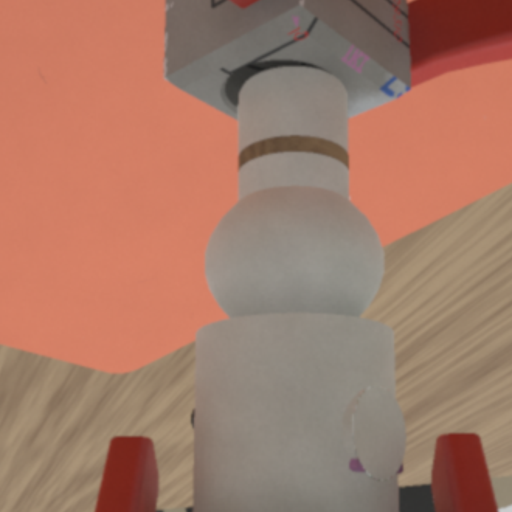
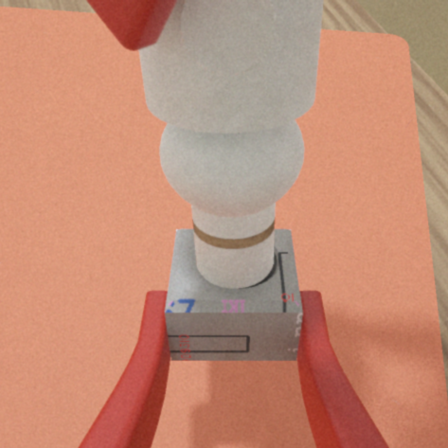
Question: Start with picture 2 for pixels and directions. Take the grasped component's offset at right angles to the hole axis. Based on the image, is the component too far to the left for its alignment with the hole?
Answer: Yes

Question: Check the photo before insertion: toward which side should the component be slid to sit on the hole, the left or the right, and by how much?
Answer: The right, 1.0 mm

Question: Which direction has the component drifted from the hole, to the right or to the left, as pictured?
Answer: It has drifted to the left.

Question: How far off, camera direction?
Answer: 2.2 mm too close to the camera.

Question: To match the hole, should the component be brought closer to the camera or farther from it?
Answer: Farther

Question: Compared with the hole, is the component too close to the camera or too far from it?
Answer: Too close
